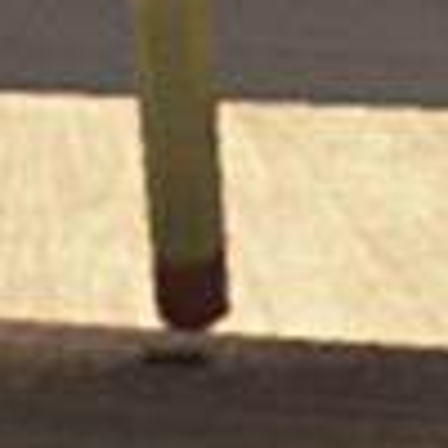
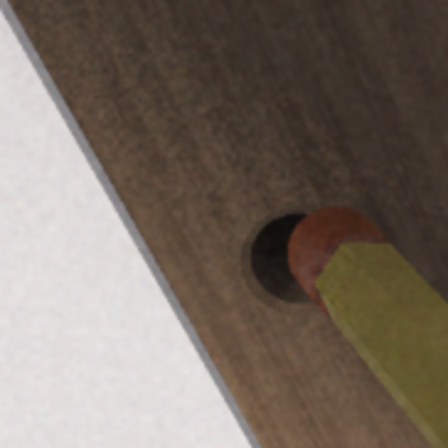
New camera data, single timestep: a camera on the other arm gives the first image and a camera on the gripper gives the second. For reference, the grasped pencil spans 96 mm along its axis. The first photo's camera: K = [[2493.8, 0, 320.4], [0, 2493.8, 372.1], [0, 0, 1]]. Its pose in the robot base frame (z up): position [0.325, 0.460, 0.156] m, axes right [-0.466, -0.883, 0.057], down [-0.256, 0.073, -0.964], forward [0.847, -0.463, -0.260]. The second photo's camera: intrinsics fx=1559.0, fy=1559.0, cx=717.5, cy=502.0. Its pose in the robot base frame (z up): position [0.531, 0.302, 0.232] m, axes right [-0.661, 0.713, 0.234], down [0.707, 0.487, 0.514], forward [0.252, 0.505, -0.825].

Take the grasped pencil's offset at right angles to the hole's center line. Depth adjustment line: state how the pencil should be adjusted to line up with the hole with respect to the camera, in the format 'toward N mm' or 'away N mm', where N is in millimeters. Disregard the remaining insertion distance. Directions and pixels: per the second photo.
away 4 mm
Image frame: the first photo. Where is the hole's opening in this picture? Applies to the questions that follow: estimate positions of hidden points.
(172, 354)
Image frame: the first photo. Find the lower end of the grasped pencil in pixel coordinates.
(193, 318)
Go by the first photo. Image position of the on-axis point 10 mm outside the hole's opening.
(176, 271)
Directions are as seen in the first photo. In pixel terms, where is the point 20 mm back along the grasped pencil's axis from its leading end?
(181, 159)
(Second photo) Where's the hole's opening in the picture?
(301, 263)
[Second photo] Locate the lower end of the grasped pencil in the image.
(330, 247)
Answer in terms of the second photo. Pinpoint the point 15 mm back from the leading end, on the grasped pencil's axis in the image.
(381, 305)
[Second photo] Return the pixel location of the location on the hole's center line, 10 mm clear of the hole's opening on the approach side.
(302, 303)
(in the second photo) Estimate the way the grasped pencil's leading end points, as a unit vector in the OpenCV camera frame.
[-0.49, -0.47, 0.74]
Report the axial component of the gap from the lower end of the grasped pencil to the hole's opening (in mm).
6 mm
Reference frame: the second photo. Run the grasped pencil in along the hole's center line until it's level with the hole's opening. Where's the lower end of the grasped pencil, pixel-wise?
(329, 225)
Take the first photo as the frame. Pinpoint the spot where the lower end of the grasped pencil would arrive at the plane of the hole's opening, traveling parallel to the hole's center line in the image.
(191, 365)
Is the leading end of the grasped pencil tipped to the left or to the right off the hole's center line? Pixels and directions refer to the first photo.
Right
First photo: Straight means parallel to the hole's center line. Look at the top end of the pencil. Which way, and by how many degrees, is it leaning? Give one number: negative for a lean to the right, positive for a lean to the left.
+6°
